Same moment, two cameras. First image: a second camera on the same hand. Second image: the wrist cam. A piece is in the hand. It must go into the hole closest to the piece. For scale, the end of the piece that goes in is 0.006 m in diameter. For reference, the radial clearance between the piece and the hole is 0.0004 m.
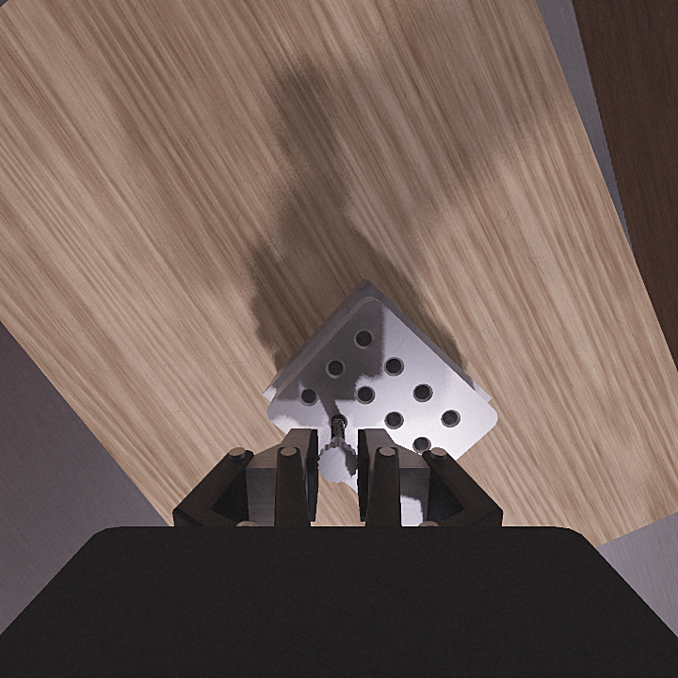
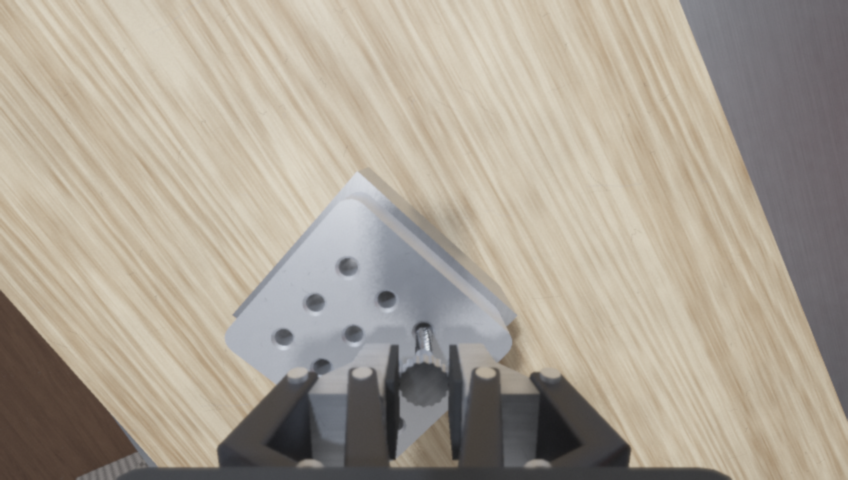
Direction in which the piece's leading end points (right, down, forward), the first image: [0.00, -0.22, 0.97]
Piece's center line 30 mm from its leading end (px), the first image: x=337, y=463
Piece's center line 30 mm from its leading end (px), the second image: x=423, y=382
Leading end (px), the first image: x=337, y=424
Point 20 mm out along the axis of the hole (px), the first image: x=337, y=445
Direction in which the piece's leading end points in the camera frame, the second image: [0.00, -0.22, 0.97]
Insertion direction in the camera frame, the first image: [0.02, -0.22, 0.97]
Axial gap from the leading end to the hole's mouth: 2 mm
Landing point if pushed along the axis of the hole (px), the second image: x=423, y=332
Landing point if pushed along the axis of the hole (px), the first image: x=337, y=422
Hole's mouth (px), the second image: x=423, y=332
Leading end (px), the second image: x=423, y=334
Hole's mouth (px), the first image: x=337, y=422
